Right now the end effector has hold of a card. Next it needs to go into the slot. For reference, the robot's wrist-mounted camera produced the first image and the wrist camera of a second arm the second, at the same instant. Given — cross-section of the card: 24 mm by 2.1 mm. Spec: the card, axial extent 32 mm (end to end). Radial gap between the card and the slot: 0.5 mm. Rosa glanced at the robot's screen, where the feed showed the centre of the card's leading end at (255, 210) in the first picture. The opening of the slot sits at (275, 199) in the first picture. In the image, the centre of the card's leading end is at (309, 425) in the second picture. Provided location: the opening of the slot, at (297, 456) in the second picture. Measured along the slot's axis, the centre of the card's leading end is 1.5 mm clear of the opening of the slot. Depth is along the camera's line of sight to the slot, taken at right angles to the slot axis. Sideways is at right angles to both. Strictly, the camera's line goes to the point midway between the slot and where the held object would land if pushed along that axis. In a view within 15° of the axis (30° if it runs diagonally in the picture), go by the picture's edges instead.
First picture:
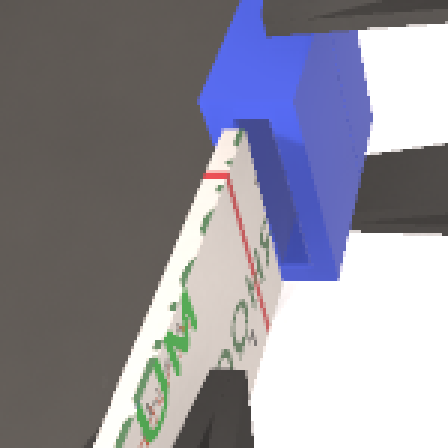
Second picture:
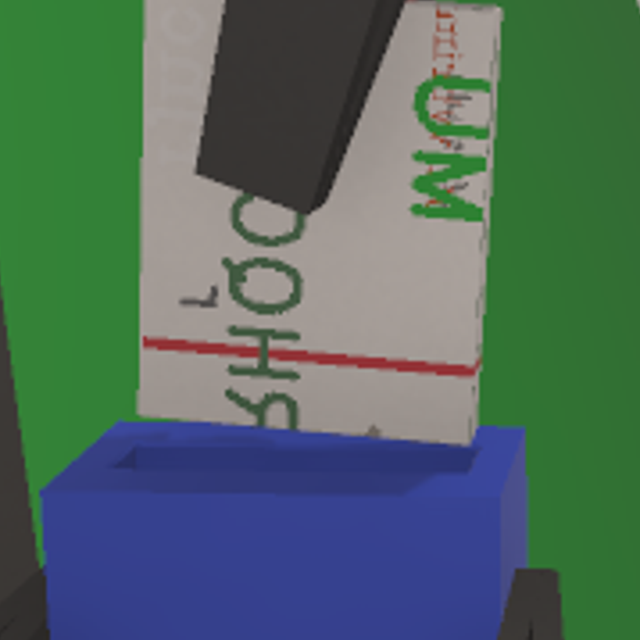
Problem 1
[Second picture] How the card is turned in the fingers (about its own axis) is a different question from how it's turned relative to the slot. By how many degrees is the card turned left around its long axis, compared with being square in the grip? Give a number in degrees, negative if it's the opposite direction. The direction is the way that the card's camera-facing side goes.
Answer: 0
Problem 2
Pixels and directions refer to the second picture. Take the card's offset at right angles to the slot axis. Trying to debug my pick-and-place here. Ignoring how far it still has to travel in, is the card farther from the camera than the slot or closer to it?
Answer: Farther
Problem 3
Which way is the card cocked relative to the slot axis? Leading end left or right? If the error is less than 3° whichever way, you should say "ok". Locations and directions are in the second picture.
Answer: Left
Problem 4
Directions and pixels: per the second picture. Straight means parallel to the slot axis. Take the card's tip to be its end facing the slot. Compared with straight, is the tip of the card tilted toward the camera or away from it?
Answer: The tip is tilted 2° away from the camera.
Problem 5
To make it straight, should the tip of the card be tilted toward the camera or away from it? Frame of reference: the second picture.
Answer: The tip should be tilted 2° toward the camera.
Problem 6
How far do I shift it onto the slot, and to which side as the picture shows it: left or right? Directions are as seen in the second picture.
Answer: 0.9 mm to the left
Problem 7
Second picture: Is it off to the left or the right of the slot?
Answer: right
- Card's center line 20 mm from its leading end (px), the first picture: (190, 405)
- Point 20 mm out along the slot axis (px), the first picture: (215, 397)
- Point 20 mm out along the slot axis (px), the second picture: (287, 186)
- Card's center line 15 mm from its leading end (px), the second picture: (317, 228)
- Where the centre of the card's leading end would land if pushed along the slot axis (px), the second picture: (310, 444)
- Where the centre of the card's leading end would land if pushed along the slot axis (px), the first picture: (259, 197)
